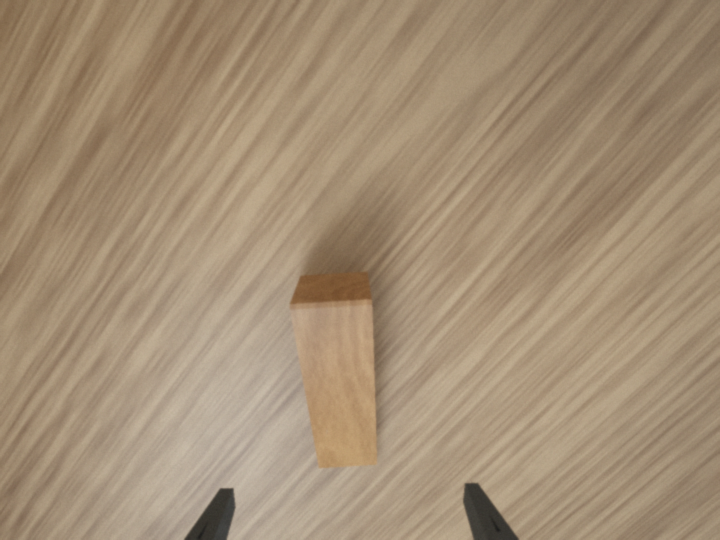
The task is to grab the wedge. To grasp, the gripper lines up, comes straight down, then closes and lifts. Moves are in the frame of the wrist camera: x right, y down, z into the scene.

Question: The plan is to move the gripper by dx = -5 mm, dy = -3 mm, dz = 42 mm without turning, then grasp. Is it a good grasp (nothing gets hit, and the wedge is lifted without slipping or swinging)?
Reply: No

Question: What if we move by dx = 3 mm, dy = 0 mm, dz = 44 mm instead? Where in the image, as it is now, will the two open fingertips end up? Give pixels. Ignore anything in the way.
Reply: (277, 434) and (443, 431)

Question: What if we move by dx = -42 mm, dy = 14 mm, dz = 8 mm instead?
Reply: (106, 529) and (322, 524)

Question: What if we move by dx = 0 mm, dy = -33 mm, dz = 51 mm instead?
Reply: (273, 349) and (432, 347)

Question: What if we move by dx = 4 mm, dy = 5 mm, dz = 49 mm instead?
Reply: (280, 440) and (441, 438)

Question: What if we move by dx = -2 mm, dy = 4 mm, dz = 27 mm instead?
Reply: (251, 467) and (437, 463)

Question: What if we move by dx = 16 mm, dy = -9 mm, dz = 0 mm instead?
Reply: (288, 467) and (516, 462)
